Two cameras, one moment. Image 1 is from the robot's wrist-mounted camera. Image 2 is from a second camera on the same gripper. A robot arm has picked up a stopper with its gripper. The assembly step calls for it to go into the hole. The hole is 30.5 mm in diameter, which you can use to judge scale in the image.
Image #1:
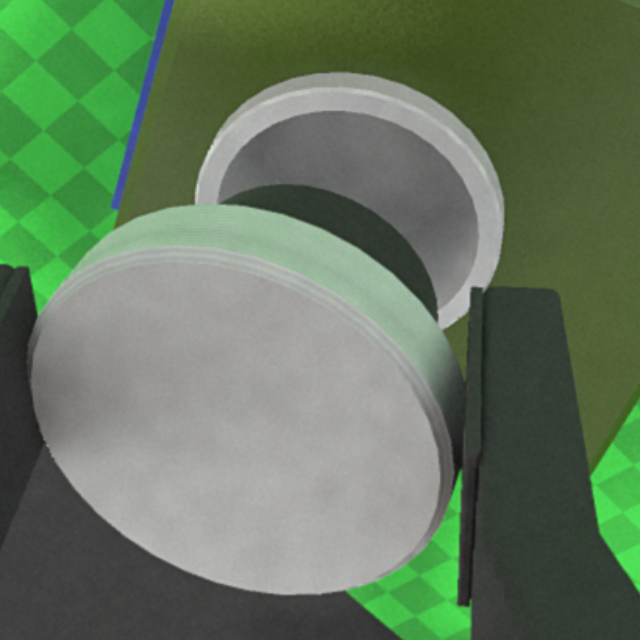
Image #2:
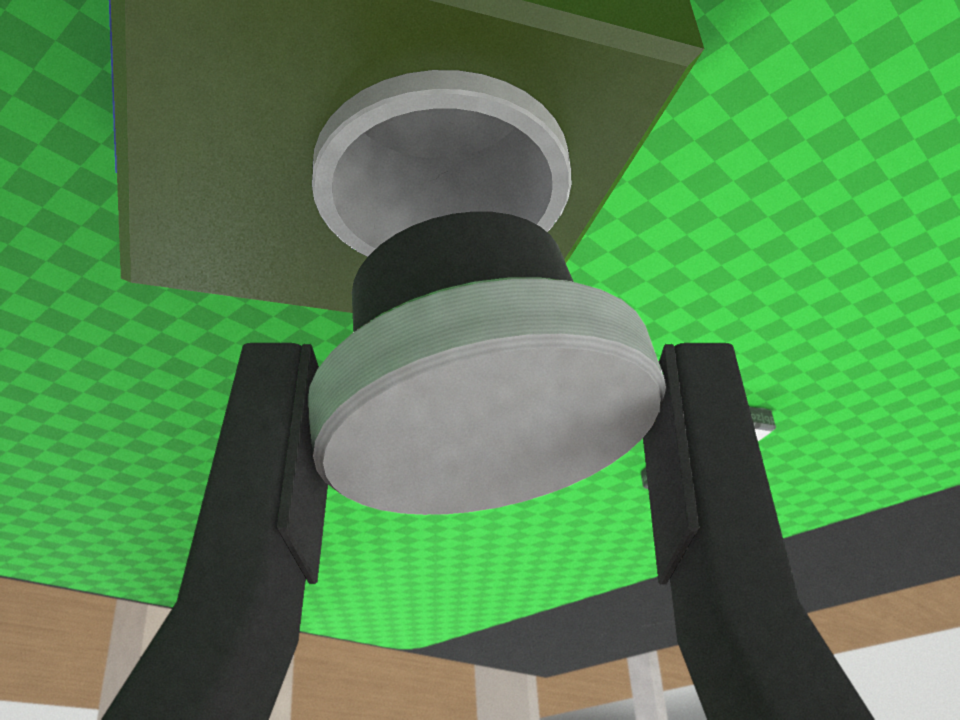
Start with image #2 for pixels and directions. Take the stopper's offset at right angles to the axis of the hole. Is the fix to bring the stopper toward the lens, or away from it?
Toward the lens, 0.9 mm.

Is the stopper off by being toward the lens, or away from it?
Away from the lens, 0.9 mm.

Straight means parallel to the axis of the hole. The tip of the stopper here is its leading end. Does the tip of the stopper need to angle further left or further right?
Further right

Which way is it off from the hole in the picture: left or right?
Right

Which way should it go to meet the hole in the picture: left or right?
Left
